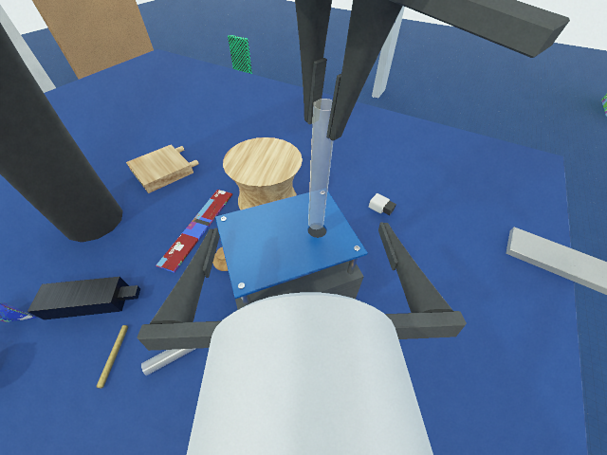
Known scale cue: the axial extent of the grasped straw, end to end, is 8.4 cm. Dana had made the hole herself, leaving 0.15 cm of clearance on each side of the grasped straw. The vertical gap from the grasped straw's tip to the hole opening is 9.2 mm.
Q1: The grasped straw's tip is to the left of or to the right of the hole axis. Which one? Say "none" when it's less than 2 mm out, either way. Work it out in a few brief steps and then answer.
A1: Tip at [315, 223], hole at [317, 230]
Gap along the axis ≈ 9.2 mm
Pushed straight in, it lands at [315, 231]
Its miss has a component of 1.9 px left
Scale that way ≈ 1.4 px/mm
Offset = 1.9 / 1.4 = 1.4 mm
Answer: none
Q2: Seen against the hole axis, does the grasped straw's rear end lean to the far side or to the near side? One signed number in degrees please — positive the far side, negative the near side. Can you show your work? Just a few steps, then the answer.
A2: Tip at [315, 223]
50 mm back along its center line: [320, 165]
If it were straight, that would be at [320, 164]
The difference has a component of 1.2 px to the near side
At about 1.15 px/mm, that's 1.2 / 1.15 = 1.0 mm
Its rear end leans asin(1.0 / 50) = 1° that way, so its tip points to the far side
Answer: -1
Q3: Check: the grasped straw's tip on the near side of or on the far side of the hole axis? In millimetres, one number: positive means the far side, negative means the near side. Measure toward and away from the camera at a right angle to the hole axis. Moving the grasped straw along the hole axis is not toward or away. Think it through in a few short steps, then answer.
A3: Tip at [315, 223], hole at [317, 230]
Gap along the axis ≈ 9.2 mm
Pushed straight in, it lands at [315, 231]
Its miss has a component of 1.9 px to the near side
Scale that way ≈ 1.09 px/mm
Offset = 1.9 / 1.09 = 1.7 mm
Answer: -1.7
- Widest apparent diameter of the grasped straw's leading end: 16 px
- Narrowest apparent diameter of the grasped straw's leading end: 12 px
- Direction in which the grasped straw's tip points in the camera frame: [-0.01, 0.62, 0.79]
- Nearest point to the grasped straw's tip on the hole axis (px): [317, 221]
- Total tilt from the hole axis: 1°
